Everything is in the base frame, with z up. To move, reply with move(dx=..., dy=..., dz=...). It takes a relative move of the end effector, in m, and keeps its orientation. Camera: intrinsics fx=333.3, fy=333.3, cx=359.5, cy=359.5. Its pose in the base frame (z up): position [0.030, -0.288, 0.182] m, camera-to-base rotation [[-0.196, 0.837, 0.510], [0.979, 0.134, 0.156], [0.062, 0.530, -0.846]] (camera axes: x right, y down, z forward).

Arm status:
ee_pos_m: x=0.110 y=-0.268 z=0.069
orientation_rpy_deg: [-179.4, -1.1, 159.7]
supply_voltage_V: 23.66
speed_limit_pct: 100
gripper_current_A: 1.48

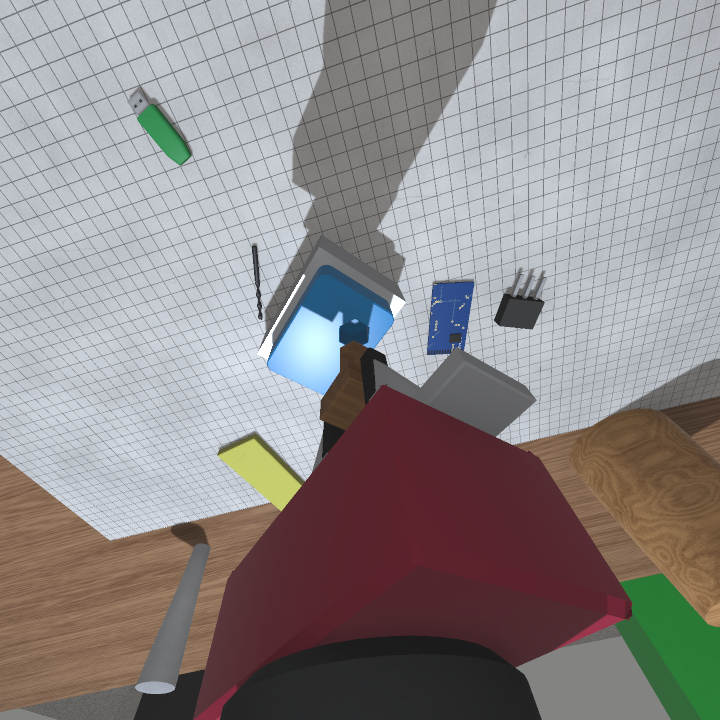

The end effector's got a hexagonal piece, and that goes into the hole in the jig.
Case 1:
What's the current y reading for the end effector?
-0.268

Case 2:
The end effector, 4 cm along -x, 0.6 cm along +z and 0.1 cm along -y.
move(dx=-0.040, dy=-0.001, dz=0.006)

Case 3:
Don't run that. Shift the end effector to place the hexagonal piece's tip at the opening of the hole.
move(dx=-0.002, dy=0.001, dz=-0.019)
